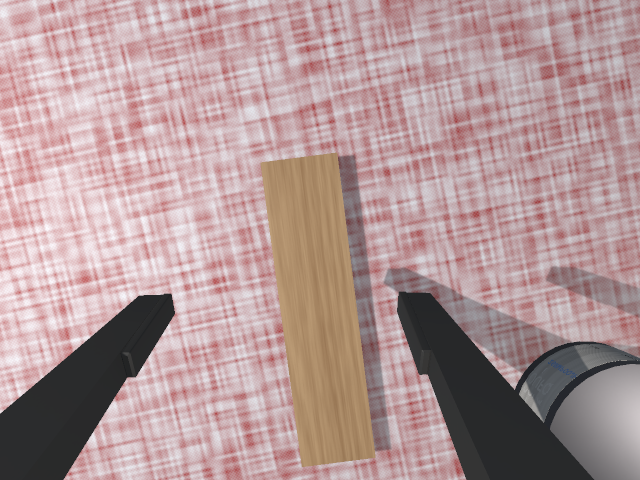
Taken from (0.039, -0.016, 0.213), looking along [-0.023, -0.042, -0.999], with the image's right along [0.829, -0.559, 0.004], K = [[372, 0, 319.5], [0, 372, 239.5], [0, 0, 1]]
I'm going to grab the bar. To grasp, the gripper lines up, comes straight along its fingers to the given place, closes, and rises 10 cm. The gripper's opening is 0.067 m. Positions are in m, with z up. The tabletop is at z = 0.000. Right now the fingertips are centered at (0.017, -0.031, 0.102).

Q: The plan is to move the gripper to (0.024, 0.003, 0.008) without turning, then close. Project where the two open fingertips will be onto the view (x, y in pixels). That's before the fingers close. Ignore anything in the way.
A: (215, 207) and (337, 207)

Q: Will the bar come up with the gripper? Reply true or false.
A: false
